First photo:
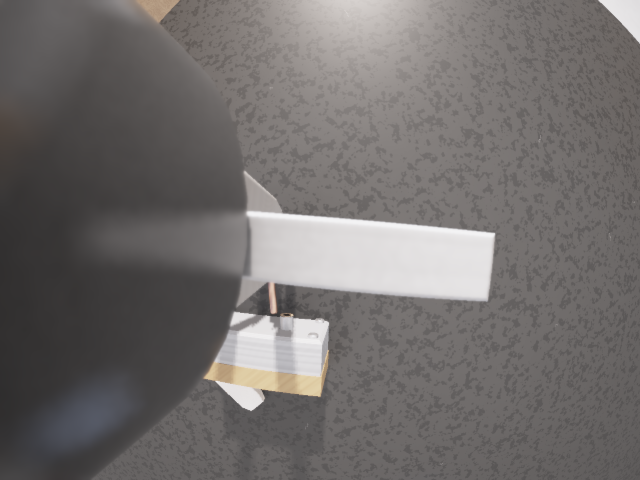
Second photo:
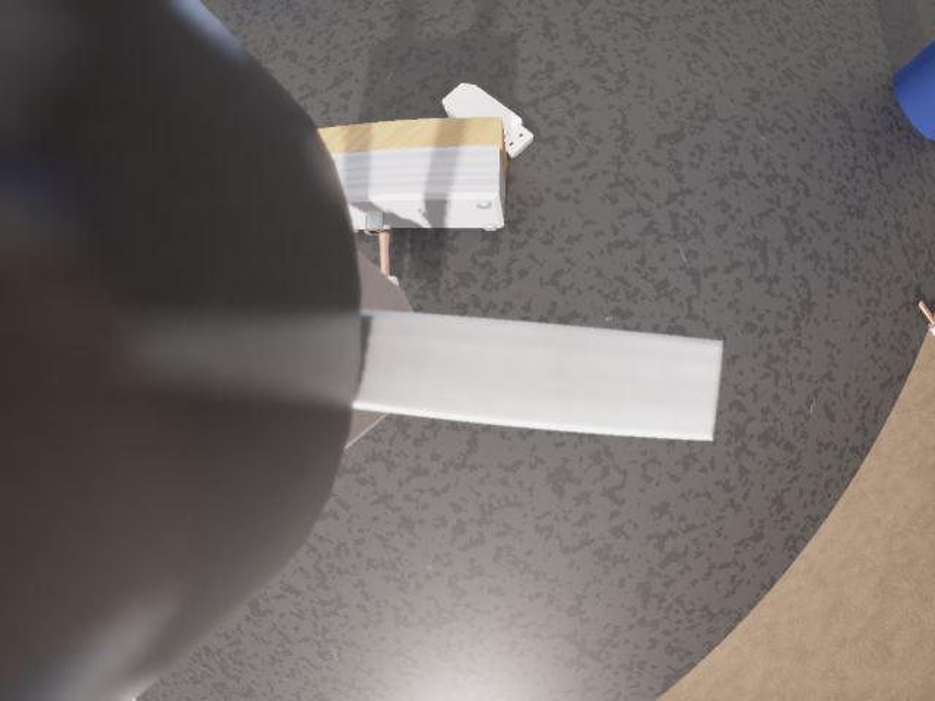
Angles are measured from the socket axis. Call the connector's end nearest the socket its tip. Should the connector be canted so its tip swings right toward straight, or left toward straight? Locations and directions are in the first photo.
Left

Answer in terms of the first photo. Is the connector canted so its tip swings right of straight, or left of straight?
Right

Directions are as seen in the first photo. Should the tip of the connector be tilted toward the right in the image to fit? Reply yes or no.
no

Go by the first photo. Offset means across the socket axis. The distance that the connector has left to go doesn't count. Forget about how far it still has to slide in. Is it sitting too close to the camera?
Yes

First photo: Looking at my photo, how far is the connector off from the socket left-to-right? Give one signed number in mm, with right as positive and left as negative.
-7.0 mm
